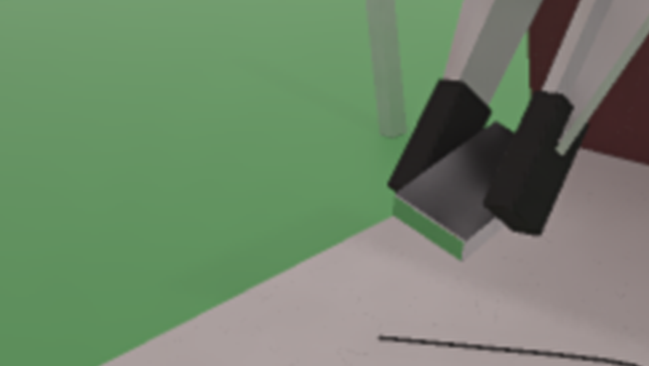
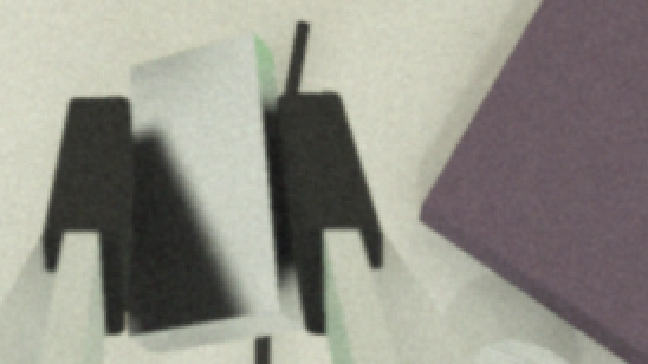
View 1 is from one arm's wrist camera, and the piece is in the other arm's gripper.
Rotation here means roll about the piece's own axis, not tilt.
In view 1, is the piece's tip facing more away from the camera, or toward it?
Toward

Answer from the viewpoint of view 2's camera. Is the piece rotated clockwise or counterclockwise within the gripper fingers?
Counterclockwise

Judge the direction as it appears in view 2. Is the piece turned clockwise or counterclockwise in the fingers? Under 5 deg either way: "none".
Counterclockwise
